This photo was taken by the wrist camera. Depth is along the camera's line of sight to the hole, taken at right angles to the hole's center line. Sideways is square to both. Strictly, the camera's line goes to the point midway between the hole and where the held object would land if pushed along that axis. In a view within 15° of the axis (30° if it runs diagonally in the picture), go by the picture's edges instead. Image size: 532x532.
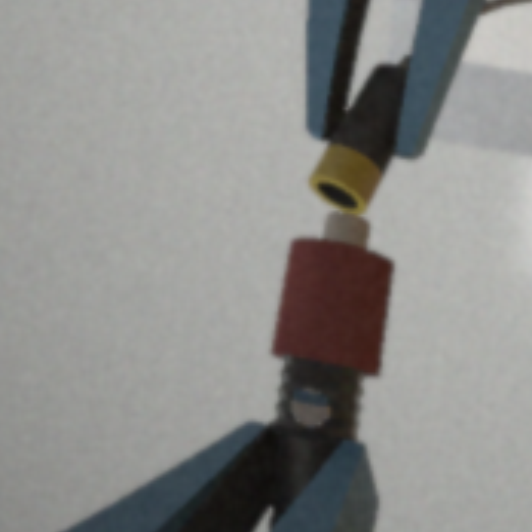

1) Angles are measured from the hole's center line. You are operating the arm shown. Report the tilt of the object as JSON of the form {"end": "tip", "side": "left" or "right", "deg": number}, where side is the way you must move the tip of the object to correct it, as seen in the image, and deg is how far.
{"end": "tip", "side": "right", "deg": 16}
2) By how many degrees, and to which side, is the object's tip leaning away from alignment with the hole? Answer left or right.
16 degrees, left
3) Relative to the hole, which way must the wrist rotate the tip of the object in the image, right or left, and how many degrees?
Right, 16 degrees
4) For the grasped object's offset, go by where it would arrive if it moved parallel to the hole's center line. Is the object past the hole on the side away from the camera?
No
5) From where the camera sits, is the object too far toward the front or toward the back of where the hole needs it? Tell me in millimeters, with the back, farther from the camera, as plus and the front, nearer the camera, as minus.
-15.6 mm
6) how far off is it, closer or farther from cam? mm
closer, 15.6 mm
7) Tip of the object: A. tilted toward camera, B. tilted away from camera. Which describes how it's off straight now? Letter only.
A
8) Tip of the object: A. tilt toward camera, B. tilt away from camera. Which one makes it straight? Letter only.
B
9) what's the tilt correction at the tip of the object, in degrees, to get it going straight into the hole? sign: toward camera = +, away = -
-5°
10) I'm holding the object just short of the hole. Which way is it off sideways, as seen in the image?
Right.
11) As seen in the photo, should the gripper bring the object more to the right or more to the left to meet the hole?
It should bring it more to the left.
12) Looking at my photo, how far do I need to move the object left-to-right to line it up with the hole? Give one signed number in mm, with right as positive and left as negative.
-3.5 mm
